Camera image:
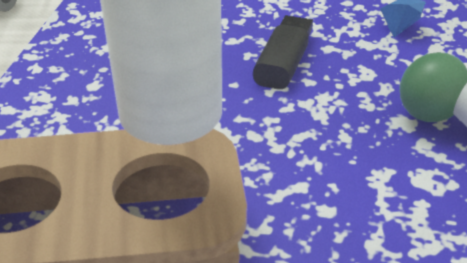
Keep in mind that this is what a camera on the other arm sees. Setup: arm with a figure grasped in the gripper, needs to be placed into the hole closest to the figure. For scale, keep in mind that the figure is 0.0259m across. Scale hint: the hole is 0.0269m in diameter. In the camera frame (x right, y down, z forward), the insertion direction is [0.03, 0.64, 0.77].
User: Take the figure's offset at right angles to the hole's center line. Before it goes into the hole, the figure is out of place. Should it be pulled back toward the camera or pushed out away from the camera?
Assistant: Pulled back
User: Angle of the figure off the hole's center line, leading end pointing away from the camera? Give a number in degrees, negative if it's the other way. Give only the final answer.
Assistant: +0.6
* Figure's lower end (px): (170, 112)
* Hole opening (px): (160, 184)
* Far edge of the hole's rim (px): (158, 153)
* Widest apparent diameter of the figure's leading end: 99 px
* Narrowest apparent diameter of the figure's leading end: 61 px
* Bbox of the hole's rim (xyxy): [112, 152, 209, 220]
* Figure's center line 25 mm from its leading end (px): (162, 19)
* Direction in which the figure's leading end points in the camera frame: [0.03, 0.63, 0.77]
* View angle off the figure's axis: 52.8 deg
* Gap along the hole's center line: 22.4 mm
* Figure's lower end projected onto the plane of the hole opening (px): (175, 179)
